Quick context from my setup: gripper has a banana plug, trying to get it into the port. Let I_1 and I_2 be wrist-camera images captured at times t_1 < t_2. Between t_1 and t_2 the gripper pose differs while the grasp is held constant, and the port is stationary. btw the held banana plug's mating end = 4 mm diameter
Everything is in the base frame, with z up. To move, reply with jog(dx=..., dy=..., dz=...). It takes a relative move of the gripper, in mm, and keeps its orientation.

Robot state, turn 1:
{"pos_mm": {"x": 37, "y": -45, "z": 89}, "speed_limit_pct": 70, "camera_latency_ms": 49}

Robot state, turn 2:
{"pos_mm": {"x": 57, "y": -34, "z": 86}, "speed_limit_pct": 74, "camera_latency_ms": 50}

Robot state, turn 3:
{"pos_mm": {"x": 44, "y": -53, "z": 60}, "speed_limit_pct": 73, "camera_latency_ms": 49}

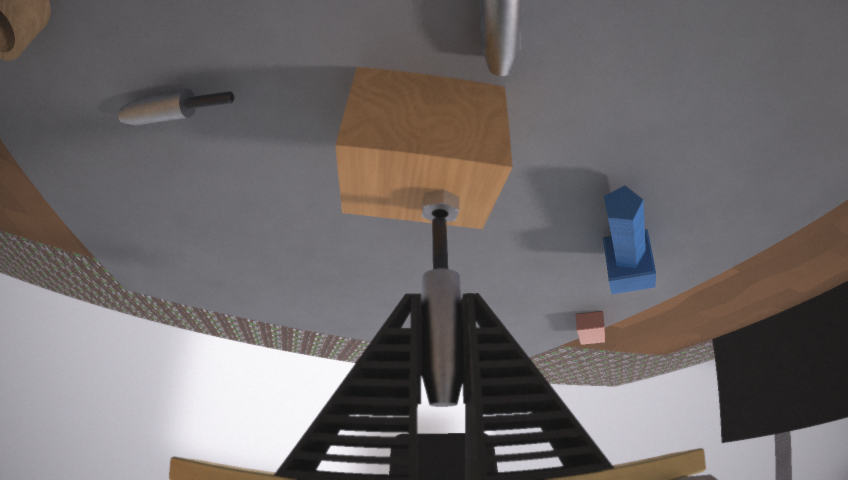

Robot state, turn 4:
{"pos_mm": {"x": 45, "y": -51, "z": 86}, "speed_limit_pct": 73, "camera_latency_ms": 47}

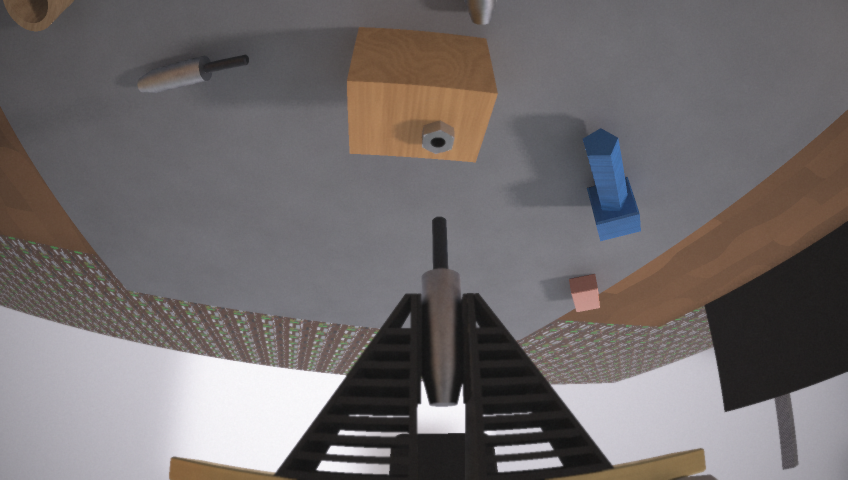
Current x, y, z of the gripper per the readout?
{"x": 45, "y": -51, "z": 86}
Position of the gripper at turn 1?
{"x": 37, "y": -45, "z": 89}
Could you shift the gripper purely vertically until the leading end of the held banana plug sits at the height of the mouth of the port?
jog(dx=0, dy=0, dz=-27)
